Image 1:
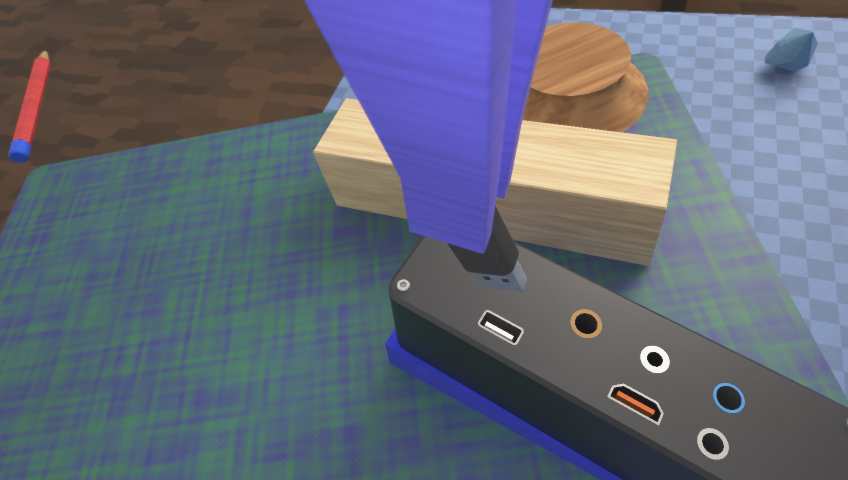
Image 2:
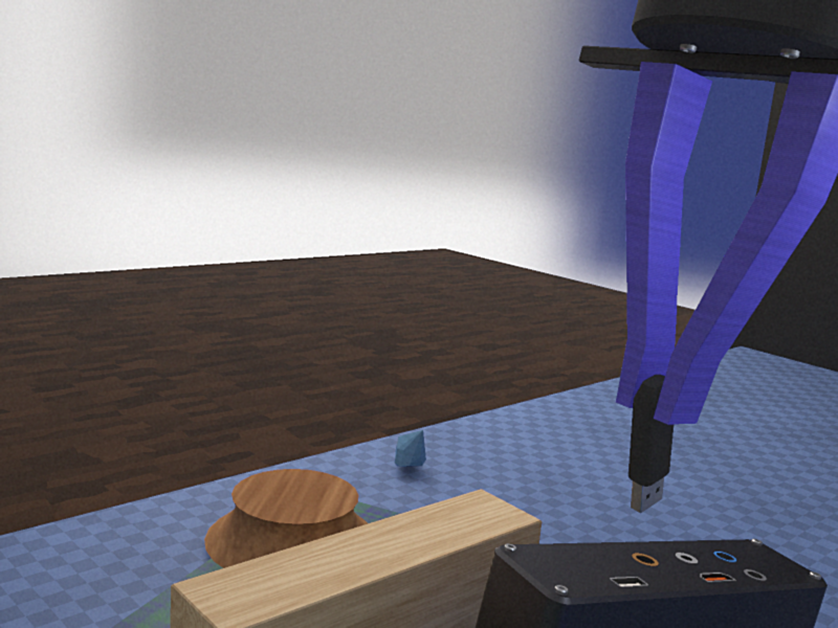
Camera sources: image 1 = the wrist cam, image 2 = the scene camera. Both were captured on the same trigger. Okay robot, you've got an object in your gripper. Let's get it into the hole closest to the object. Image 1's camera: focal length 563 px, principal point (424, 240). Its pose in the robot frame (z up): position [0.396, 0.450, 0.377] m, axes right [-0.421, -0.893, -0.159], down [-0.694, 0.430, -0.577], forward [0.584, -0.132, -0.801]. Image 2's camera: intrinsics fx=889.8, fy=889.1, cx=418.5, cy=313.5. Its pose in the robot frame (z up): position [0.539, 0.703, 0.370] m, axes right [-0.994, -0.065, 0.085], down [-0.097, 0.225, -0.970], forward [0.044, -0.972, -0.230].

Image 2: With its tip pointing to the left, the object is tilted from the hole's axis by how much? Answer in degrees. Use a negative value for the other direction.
-8
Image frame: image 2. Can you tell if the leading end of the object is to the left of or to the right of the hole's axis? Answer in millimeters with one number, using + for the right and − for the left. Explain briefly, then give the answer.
Tip at (646, 503), hole at (629, 581)
Gap along the axis ≈ 29.2 mm
Pushed straight in, it lands at (624, 581)
Its miss has a component of 4.4 px to the left
Scale that way ≈ 3.0 px/mm
Offset = 4.4 / 3.0 = 1.5 mm
Answer: -1.5
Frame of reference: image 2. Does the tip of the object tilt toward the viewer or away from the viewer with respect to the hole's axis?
Away
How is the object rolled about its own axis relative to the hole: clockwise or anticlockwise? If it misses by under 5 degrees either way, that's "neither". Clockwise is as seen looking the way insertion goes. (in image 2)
Anticlockwise
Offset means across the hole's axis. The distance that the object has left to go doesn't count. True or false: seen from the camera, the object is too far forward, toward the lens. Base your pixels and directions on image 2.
True
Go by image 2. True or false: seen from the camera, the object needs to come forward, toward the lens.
False
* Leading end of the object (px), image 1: (504, 282)
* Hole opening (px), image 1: (500, 327)
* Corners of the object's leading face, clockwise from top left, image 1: (487, 272), (527, 277), (523, 292), (482, 286)
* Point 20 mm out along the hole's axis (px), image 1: (507, 300)
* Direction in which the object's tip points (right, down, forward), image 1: [0.40, 0.54, 0.74]
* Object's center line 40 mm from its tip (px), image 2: (654, 403)
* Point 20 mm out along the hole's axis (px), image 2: (643, 528)
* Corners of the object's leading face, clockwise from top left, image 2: (629, 508), (652, 493), (662, 499), (640, 514)
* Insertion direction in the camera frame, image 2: [-0.22, 0.96, 0.15]
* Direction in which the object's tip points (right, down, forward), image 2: [0.04, 0.90, 0.43]
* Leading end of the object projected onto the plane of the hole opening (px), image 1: (495, 323)
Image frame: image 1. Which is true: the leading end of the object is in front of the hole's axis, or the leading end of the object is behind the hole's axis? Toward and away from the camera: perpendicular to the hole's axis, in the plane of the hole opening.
Behind
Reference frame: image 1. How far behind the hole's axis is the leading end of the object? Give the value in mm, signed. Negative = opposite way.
0.8
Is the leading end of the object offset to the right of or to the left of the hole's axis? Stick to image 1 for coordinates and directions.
Left
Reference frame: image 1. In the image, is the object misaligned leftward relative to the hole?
Yes
